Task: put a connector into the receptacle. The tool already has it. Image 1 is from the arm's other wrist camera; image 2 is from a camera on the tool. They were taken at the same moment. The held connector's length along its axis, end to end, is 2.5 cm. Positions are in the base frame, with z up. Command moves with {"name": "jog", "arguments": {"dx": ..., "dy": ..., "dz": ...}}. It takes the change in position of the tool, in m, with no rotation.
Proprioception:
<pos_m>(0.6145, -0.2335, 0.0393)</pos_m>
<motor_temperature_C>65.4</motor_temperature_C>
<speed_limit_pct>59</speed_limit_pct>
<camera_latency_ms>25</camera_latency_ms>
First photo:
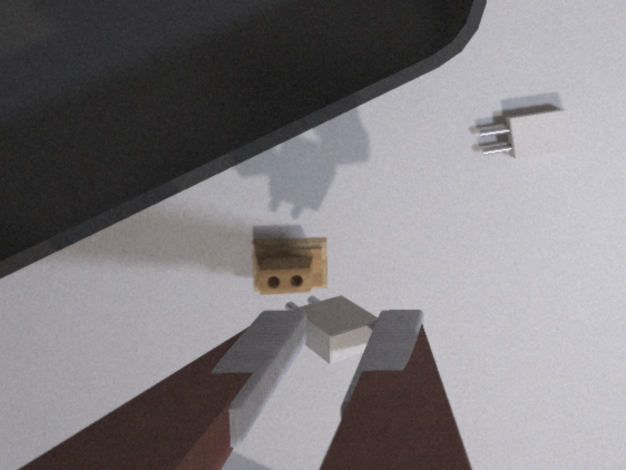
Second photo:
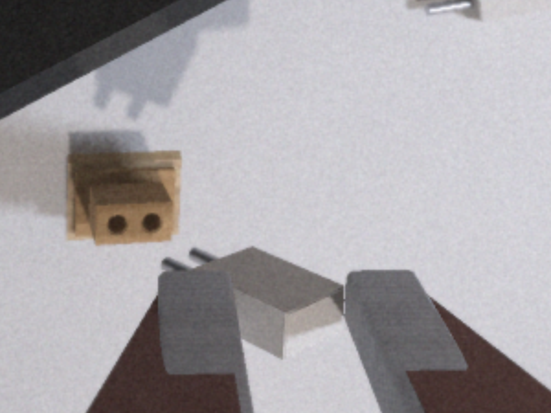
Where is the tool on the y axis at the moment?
-0.2335

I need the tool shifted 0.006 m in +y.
{"name": "jog", "arguments": {"dx": 0.0000, "dy": 0.0060, "dz": 0.0000}}

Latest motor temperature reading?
65.4 C
